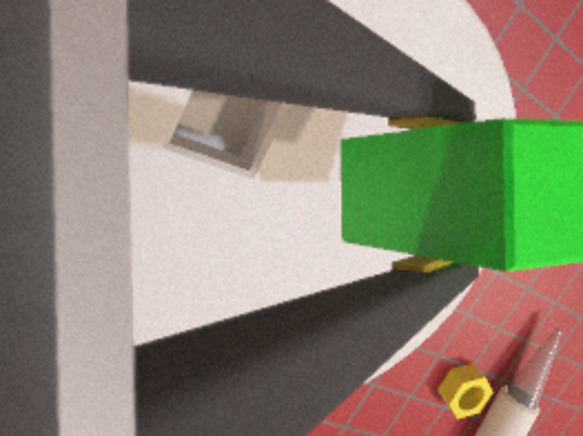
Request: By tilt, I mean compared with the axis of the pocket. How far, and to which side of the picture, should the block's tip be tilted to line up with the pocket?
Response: 8° to the right
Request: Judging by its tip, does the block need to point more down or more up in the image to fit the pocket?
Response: up
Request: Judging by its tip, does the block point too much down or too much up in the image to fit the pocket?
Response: down
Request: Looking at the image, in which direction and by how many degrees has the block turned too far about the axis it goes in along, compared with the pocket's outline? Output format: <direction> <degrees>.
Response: counterclockwise 20
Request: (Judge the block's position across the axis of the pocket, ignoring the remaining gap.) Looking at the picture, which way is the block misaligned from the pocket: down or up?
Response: Down
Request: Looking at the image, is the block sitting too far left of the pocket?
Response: No
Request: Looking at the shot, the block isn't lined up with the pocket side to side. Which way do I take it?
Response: Left
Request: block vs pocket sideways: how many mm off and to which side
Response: 20 mm, right
